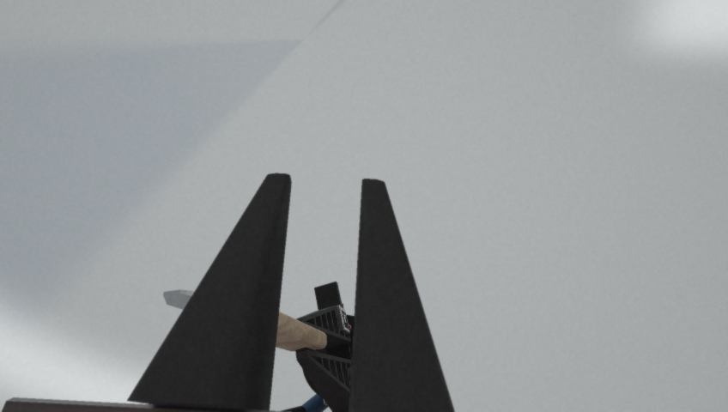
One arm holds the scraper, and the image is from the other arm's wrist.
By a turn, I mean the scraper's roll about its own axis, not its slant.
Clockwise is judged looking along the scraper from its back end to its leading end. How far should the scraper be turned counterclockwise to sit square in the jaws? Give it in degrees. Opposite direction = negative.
-10
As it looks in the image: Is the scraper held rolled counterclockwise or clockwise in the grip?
Clockwise
